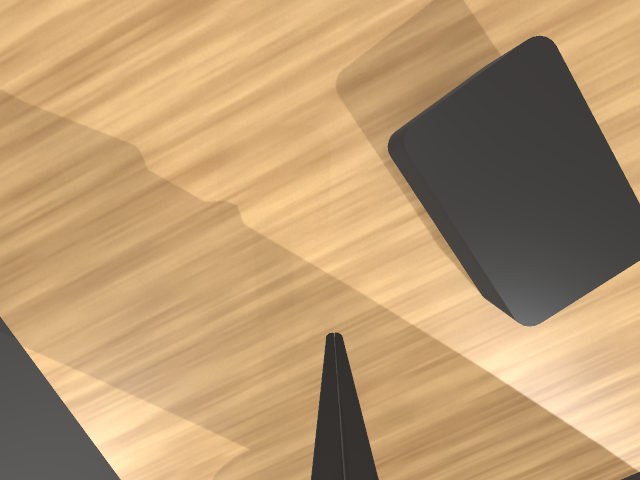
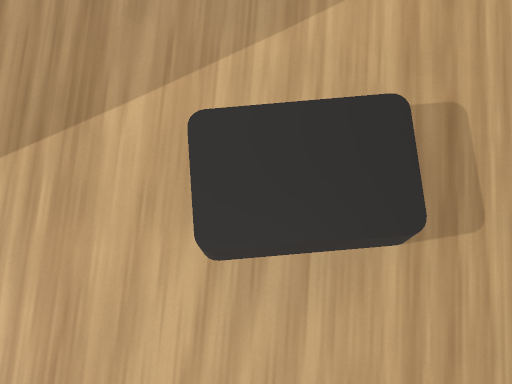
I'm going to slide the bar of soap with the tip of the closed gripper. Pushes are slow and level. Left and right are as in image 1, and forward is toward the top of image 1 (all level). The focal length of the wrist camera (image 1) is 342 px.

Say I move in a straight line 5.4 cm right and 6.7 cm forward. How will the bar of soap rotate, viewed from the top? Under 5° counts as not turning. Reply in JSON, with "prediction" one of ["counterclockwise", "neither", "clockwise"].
{"prediction": "clockwise"}

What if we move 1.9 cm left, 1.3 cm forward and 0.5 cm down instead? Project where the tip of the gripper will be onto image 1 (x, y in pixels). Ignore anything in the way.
[282, 295]

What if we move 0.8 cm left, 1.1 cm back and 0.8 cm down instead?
[312, 353]

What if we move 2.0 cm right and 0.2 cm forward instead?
[390, 329]

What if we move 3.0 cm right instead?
[416, 334]

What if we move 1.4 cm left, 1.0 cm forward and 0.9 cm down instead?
[296, 299]
